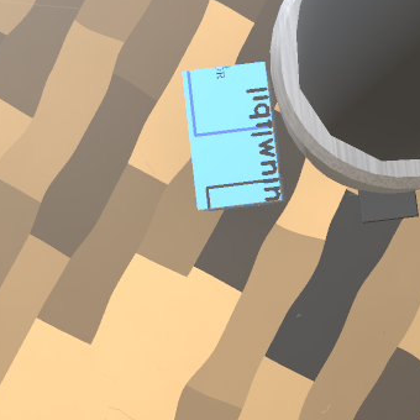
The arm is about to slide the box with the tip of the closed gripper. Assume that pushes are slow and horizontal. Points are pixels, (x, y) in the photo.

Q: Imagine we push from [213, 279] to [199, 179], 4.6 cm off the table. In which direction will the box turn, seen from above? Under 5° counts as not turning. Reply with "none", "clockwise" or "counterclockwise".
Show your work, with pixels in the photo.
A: In the photo, it goes mostly up.
The center of mass is at [236, 140]. Projected to the push's height, it's at [233, 137].
The push's line passes left of the center of mass.
Pushing up, left of the center of mass, turns it clockwise.
Answer: clockwise
